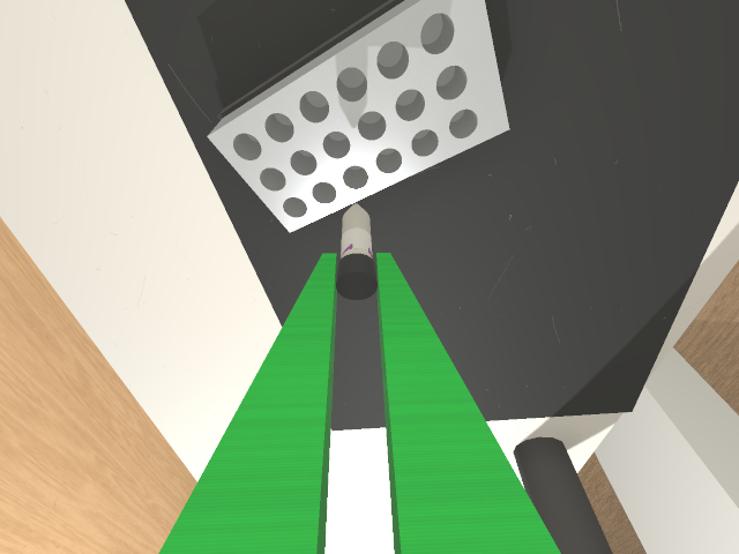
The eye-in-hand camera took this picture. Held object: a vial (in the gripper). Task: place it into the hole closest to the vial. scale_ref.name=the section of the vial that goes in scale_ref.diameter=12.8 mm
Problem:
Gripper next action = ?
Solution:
It's lined up and straight, so push it straight in.
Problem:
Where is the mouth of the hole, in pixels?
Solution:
(355, 177)
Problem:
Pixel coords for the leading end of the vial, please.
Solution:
(356, 206)
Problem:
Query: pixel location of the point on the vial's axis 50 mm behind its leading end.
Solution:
(356, 277)
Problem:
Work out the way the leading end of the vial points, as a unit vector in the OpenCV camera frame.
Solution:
[-0.03, -0.69, 0.72]
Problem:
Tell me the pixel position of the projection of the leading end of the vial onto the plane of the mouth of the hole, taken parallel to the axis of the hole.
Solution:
(355, 177)
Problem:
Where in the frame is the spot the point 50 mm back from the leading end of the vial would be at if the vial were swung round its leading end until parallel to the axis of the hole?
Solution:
(356, 277)
